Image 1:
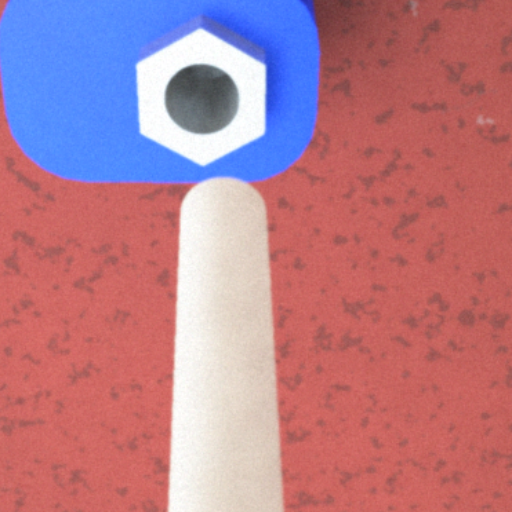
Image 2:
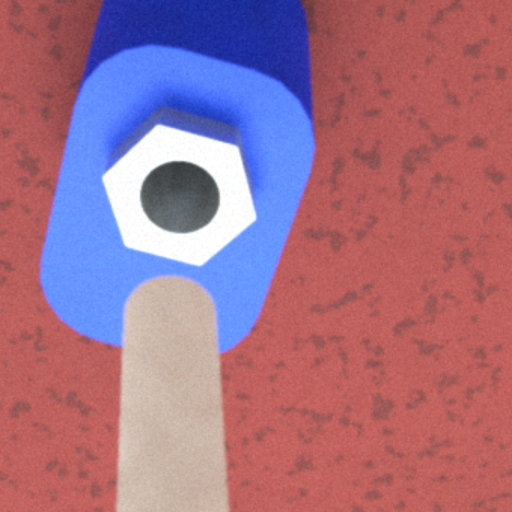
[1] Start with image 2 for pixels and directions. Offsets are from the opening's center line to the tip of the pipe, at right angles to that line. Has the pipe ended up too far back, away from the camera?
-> No
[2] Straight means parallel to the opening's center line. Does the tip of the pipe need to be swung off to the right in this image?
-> Yes.
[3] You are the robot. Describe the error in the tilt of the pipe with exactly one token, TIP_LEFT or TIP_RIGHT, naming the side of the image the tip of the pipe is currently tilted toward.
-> TIP_LEFT
